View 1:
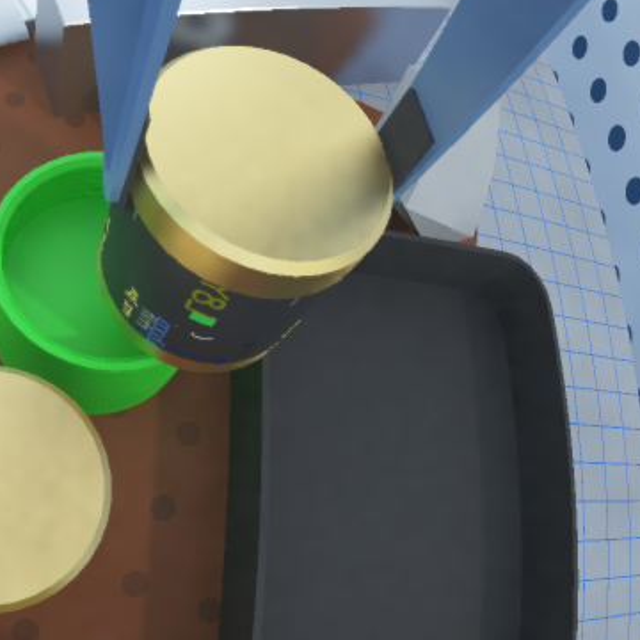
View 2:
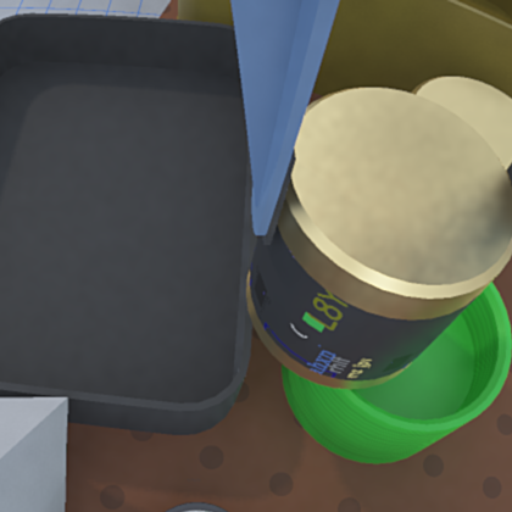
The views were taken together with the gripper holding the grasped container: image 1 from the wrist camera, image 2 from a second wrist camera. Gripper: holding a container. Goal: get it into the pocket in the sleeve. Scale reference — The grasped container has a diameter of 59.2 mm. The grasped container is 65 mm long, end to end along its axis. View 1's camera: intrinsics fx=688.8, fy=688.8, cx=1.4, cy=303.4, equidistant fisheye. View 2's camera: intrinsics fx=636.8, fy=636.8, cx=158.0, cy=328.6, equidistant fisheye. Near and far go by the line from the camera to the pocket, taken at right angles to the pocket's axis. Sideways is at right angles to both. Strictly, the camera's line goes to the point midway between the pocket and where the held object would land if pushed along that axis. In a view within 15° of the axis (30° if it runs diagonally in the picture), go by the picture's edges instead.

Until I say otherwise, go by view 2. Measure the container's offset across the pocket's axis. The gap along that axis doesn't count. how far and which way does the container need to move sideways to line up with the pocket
24 mm right

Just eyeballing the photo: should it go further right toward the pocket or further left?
It should go further right.
